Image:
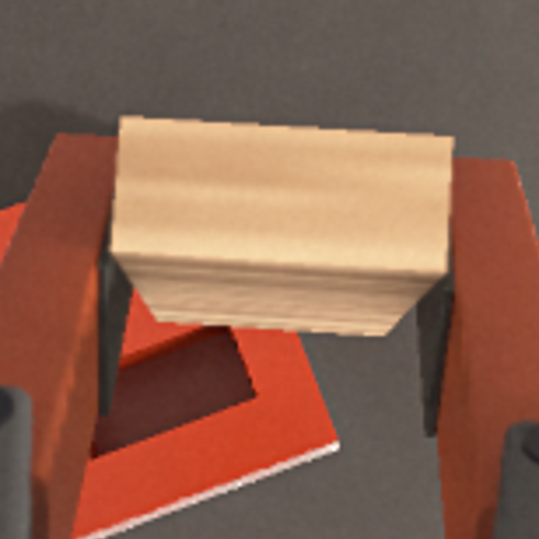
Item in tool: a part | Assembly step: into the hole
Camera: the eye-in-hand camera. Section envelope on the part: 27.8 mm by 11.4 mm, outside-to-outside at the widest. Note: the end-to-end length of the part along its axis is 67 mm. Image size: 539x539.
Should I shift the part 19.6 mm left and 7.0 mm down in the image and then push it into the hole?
Not yet. Roll the part 24° counterclockwise, as seen from its back end. Then make that move, and slide it straight in.
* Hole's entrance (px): (159, 388)
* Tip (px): (273, 283)
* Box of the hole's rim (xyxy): [60, 316, 258, 460]
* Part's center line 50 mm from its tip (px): (279, 223)
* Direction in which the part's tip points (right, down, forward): [0.03, 0.11, 0.99]
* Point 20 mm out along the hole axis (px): (151, 380)
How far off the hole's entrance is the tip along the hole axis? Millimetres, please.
Hard to tell when looking along the axis: probably 83 to 113 mm. A look from the side would settle it.
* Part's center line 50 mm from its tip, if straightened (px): (276, 213)
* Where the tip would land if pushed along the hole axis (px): (269, 348)
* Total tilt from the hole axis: 1°
